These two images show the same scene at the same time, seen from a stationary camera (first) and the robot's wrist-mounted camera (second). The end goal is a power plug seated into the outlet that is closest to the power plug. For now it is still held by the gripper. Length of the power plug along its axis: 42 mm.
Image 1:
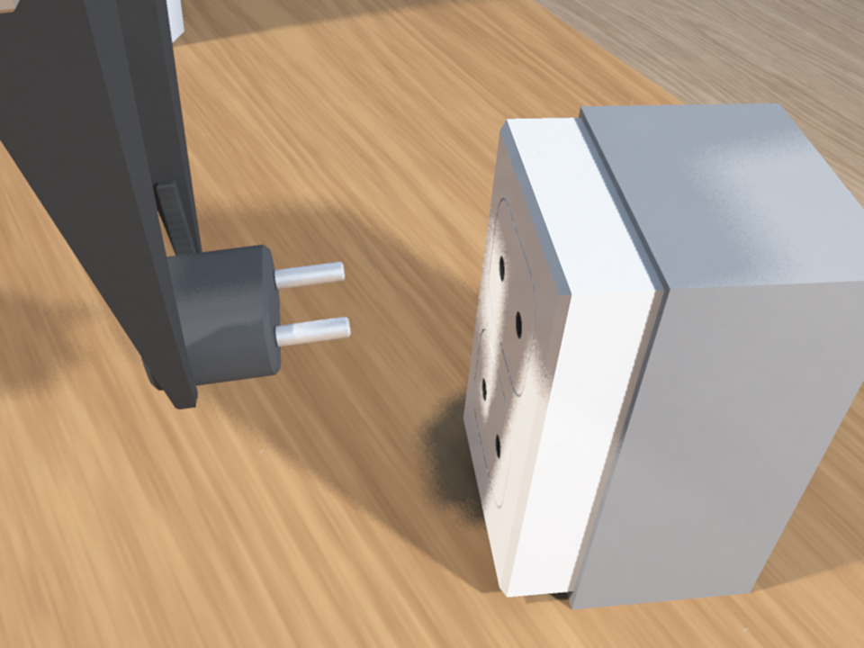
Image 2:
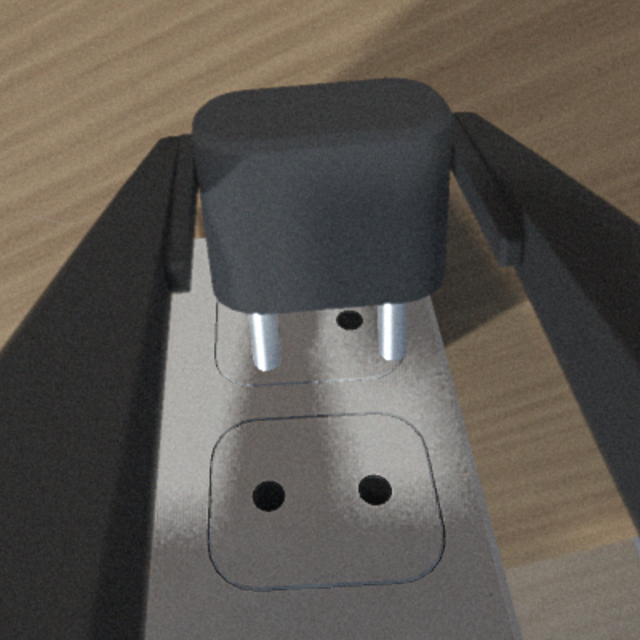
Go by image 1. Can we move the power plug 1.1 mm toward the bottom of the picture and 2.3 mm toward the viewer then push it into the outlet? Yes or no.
No. Tilt the power plug's tail end 5 degrees toward the top of the picture and 5 degrees toward the viewer, pivoting on its tip. Then make that move, and push it straight in.
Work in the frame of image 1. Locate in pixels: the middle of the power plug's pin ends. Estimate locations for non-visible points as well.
(346, 297)
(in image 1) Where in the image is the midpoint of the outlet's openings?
(510, 295)
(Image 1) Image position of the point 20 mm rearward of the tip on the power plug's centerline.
(254, 310)
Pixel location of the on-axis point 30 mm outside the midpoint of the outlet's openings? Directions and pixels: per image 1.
(374, 301)
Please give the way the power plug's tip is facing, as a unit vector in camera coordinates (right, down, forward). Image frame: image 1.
[0.99, -0.13, 0.06]
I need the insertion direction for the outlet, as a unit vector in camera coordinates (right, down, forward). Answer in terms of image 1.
[0.99, -0.05, 0.14]
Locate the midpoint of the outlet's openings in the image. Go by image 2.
(321, 492)
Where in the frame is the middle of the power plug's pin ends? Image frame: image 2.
(330, 357)
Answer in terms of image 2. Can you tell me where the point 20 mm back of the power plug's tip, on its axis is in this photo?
(325, 250)
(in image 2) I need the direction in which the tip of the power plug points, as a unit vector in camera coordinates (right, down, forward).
[0.08, 0.87, 0.48]
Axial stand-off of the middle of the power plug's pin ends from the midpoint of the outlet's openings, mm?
35.9 mm
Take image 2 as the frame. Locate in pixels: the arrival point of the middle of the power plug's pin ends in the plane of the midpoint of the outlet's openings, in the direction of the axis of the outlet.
(335, 488)
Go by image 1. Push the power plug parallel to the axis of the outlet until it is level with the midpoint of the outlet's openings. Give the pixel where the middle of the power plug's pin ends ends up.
(507, 290)
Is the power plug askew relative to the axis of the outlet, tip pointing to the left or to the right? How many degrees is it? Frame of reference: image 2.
0 degrees
